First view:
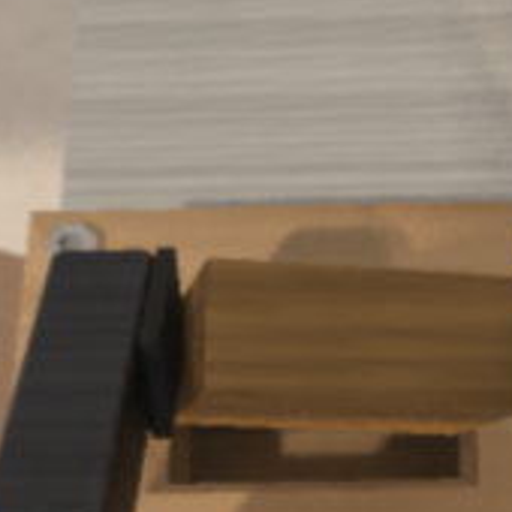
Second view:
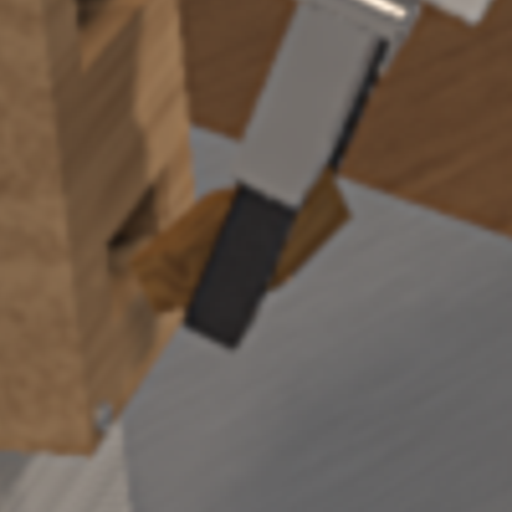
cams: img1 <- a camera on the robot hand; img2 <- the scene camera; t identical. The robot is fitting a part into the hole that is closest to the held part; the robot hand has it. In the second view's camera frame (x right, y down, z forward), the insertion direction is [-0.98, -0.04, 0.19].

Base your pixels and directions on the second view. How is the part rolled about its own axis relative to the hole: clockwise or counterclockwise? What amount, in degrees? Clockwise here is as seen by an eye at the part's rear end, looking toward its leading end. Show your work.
Across its leading end, its midline runs from (168, 225) to (193, 279)
Matched to the hole, that would run from (168, 225) to (193, 279)
So it's rolled about 0°
Final answer: 0°
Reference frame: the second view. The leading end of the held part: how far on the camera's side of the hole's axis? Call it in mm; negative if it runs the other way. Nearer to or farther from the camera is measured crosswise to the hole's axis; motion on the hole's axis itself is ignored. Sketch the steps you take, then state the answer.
The second view: leading end at (181, 252), hole at (140, 243)
The first view: leading end at (315, 371), hole at (312, 416)
Let g be the gap along the axis, d the offset away from the second view's camera, and s the offset downward in the second view
s ≈ 1.2 mm
In the second view it looks 8.0 mm out along the axis: 0.94 g + 0.33 d = 8.0
In the first view it looks 0.9 mm across the axis (right is positive): -0.81 d + 0.58 s = 0.9
Solving: g = 8.6 mm, d = -0.3 mm
Final answer: 0.3
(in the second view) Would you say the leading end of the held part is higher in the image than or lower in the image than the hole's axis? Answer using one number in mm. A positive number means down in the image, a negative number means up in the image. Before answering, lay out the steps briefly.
Leading end at (181, 252), hole at (140, 243)
Gap along the axis ≈ 8.6 mm
Pushed straight in, it lands at (139, 249)
Its miss has a component of 6.0 px down in the image
Scale that way ≈ 5.06 px/mm
Offset = 6.0 / 5.06 = 1.2 mm
Final answer: 1.2
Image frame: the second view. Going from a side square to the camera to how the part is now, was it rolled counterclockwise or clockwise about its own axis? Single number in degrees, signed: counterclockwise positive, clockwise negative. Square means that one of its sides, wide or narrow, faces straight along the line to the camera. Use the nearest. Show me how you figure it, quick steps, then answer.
Across its leading end, its midline runs from (168, 225) to (193, 279)
Square to the camera, that would run from (174, 222) to (187, 282)
So it's rolled about 20° counterclockwise
Final answer: 20
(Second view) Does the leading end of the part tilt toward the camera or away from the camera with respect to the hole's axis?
Away
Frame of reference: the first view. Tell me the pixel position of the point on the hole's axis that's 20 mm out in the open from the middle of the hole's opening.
(300, 326)
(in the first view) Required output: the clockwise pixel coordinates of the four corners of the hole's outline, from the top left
(171, 362), (456, 357), (460, 471), (164, 477)
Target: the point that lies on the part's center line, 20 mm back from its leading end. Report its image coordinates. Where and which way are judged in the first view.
(350, 349)
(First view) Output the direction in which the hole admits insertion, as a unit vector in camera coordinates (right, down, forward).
[0.03, 0.48, 0.88]
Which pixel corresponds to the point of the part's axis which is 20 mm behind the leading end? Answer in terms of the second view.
(259, 235)
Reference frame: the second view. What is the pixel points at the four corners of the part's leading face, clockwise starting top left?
(128, 261), (207, 191), (231, 244), (153, 315)
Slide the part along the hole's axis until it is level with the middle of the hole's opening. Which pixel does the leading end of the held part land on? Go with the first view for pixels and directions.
(320, 408)
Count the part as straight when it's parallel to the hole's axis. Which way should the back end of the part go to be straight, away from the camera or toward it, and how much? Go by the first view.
Away from the camera, 23 degrees.
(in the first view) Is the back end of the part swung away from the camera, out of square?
No
